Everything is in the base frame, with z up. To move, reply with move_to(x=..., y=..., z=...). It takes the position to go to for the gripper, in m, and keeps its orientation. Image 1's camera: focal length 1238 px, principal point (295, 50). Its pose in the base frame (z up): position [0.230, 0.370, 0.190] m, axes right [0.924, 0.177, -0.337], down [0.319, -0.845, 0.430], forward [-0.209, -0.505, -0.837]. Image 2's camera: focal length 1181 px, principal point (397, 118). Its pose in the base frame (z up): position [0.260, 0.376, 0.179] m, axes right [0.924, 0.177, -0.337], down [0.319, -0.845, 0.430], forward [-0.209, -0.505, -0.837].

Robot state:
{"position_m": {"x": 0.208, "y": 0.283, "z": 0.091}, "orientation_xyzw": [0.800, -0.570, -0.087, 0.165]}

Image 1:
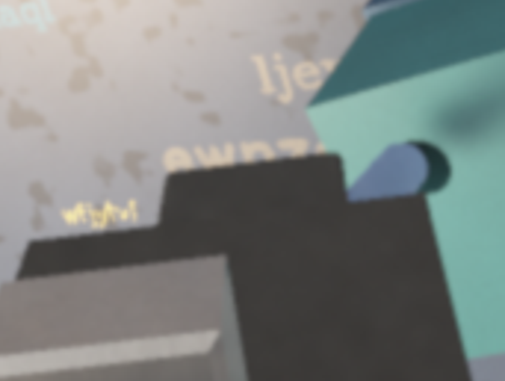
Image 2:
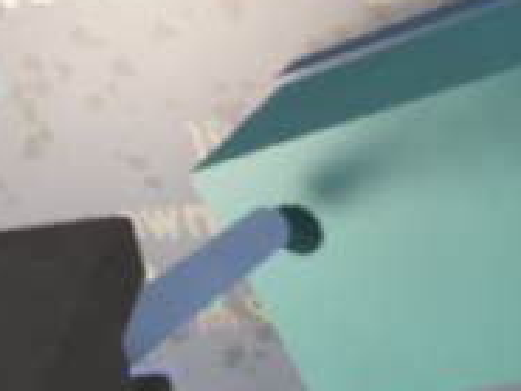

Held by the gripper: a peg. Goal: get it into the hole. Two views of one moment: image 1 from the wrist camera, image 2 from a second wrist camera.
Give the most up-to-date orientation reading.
[0.800, -0.570, -0.087, 0.165]

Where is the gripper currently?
{"x": 0.208, "y": 0.283, "z": 0.091}

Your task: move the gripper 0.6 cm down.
move_to(x=0.208, y=0.283, z=0.085)

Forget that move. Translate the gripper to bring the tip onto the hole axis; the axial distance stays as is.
move_to(x=0.210, y=0.279, z=0.091)
